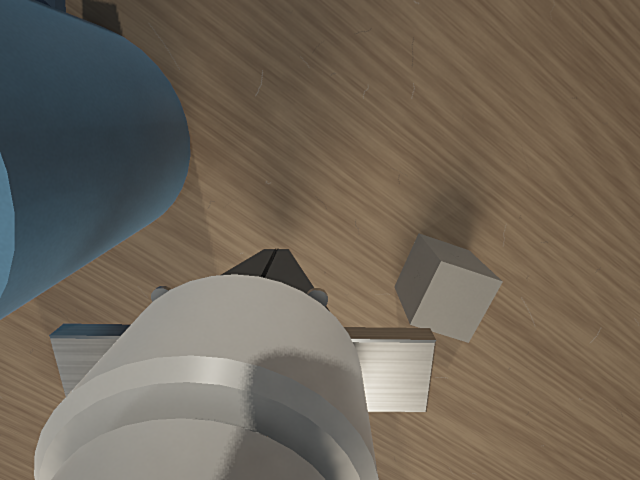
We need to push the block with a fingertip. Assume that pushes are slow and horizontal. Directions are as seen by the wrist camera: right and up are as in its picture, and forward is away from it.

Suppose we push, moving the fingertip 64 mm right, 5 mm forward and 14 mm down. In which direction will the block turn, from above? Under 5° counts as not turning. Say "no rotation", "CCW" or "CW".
CCW
